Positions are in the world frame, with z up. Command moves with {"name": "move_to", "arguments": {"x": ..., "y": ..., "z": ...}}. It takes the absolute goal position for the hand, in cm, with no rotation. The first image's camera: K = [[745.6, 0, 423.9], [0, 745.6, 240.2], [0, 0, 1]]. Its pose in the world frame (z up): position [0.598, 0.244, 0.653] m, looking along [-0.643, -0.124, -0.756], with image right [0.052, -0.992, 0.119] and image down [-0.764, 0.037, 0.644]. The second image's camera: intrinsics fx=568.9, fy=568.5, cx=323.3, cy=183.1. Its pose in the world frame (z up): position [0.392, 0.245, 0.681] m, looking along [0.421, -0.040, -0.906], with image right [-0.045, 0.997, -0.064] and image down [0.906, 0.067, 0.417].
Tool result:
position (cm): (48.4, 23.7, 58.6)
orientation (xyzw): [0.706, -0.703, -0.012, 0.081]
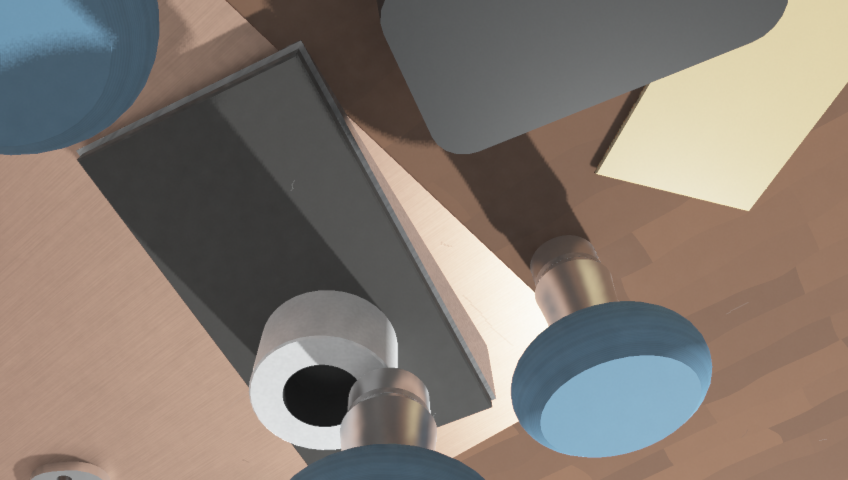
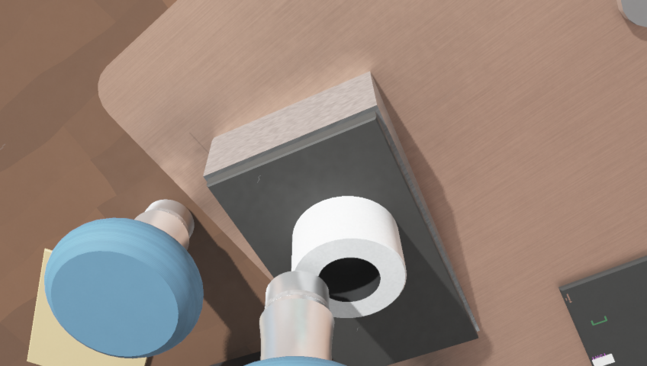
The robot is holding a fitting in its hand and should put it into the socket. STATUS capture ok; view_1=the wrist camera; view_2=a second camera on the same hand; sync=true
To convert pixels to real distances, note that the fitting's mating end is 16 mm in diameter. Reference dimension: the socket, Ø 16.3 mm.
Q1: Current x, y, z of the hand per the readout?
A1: (48.4, 23.7, 58.6)
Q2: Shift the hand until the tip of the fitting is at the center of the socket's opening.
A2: {"name": "move_to", "arguments": {"x": 48.2, "y": 25.0, "z": 58.3}}
